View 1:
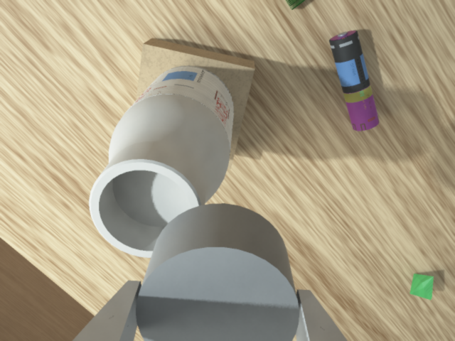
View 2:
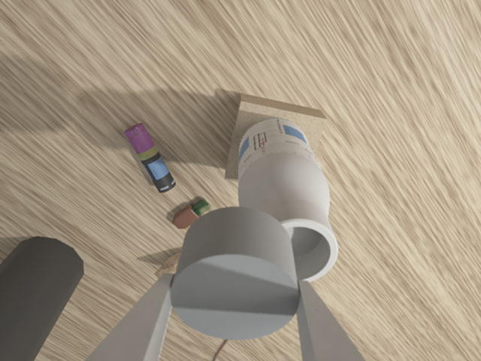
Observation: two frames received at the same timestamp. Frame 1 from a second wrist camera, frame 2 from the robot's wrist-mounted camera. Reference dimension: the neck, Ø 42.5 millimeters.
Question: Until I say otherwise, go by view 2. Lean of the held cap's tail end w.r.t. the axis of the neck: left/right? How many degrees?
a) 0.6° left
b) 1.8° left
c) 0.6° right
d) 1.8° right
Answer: b

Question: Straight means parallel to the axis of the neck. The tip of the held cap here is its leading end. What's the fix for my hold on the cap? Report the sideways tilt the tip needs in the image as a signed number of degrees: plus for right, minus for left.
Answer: -1.8°
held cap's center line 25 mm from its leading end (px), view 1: (217, 311)
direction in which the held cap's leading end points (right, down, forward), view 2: [0.03, -0.53, 0.85]

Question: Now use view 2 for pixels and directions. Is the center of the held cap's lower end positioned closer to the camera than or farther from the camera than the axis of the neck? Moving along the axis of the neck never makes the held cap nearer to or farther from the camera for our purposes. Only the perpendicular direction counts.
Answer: closer

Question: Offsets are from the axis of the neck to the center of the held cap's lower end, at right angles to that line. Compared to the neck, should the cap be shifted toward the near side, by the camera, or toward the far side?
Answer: Toward the far side, 16.6 mm.
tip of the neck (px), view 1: (145, 212)
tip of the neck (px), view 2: (295, 255)
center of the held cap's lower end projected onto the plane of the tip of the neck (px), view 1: (222, 244)

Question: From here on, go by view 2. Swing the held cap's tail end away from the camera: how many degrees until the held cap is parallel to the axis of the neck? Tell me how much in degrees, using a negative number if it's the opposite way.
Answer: -3.1
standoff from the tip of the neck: 12.0 mm
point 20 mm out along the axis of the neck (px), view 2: (301, 285)
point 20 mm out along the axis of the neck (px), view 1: (131, 243)
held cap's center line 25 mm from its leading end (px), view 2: (234, 295)
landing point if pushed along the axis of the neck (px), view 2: (237, 233)
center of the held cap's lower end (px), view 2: (237, 250)
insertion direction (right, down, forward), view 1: [0.04, -0.42, 0.91]
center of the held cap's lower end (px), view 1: (220, 263)
